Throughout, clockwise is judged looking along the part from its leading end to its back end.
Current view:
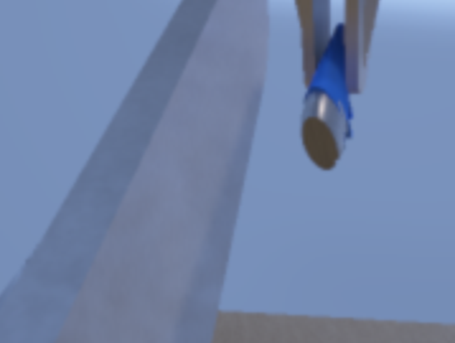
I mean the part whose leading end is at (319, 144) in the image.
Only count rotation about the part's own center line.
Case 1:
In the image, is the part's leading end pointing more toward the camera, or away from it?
toward
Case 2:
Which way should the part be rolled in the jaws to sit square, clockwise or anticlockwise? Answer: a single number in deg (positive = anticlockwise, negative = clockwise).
-5
